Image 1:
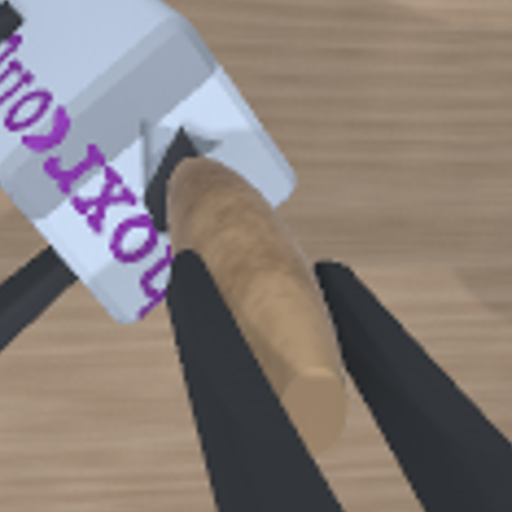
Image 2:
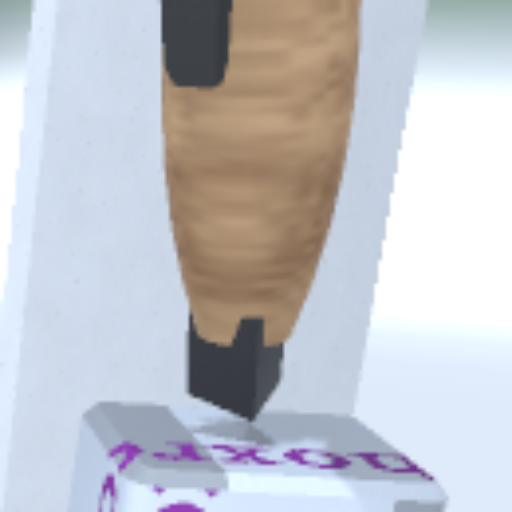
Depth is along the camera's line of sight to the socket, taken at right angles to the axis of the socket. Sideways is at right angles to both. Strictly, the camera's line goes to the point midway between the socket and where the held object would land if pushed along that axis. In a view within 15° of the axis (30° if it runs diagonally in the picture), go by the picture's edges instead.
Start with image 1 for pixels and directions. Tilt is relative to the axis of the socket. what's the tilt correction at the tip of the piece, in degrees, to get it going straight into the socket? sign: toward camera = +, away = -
+12°

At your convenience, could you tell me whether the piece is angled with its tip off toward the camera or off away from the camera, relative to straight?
Away

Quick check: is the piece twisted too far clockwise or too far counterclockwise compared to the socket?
clockwise

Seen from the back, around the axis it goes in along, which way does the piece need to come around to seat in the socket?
Counterclockwise

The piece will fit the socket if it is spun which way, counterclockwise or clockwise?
counterclockwise
